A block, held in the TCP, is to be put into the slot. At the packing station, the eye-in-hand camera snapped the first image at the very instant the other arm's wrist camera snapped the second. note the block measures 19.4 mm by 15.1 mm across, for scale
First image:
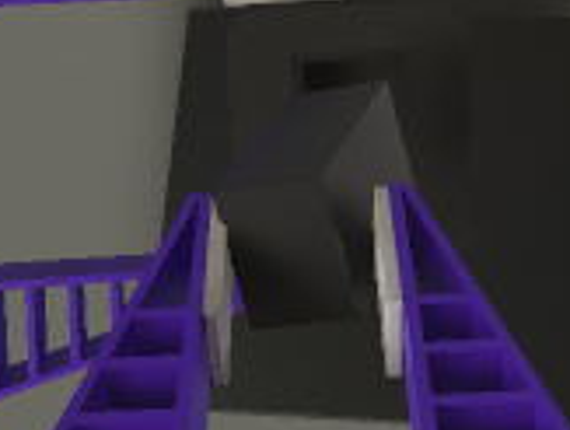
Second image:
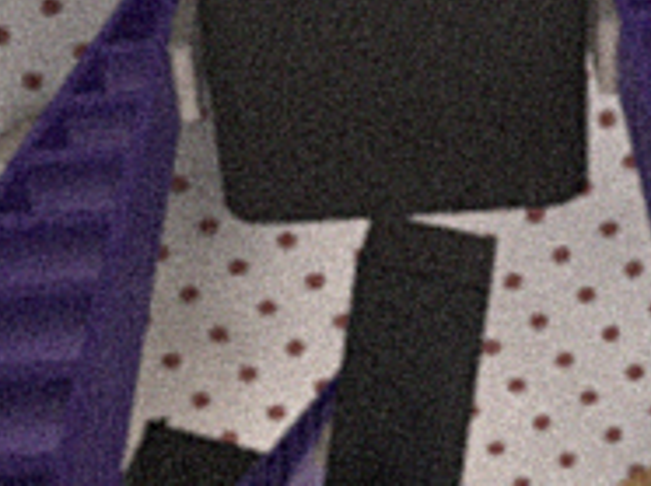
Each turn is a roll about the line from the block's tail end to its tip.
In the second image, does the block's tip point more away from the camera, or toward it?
toward
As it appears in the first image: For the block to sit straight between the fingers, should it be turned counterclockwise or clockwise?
clockwise
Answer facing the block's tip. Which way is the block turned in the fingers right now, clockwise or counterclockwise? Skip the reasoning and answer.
clockwise
